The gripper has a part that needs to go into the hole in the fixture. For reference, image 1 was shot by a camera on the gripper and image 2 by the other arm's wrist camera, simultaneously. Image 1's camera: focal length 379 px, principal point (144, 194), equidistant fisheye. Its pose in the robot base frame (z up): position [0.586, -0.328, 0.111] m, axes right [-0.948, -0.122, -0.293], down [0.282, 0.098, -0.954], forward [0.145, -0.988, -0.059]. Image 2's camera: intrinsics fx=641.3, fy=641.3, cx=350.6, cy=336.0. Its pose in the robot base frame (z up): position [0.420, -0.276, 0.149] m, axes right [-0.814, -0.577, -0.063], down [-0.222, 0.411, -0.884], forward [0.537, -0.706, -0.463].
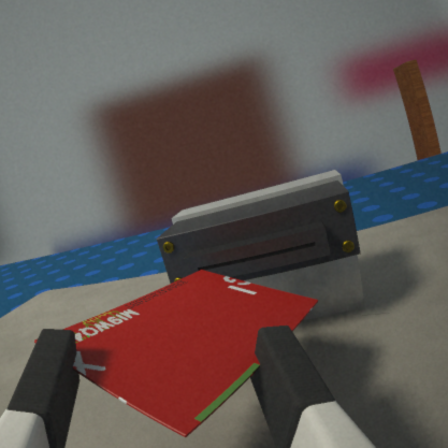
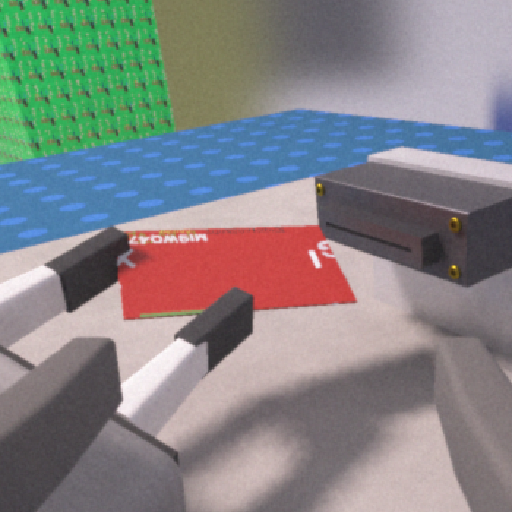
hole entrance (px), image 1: (255, 257)
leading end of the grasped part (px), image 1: (256, 285)
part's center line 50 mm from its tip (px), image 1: (184, 332)
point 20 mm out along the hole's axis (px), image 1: (251, 273)
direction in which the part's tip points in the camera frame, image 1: [0.67, -0.10, 0.74]
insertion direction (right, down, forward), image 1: [0.36, -0.17, 0.92]
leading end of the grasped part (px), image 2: (337, 261)
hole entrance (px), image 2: (365, 236)
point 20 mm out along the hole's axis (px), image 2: (329, 248)
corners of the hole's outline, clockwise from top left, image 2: (326, 222), (410, 248), (410, 252), (327, 225)
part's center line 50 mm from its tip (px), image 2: (216, 267)
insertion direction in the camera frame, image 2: [0.76, -0.34, 0.55]
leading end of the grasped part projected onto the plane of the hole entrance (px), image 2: (367, 250)
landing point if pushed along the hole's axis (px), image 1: (259, 270)
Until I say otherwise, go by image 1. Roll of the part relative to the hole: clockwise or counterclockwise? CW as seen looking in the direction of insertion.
clockwise
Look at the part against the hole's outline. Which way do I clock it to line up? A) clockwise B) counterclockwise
B
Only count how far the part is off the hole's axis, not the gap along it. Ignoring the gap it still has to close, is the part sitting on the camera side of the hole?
No
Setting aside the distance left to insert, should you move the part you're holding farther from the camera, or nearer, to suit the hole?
Nearer
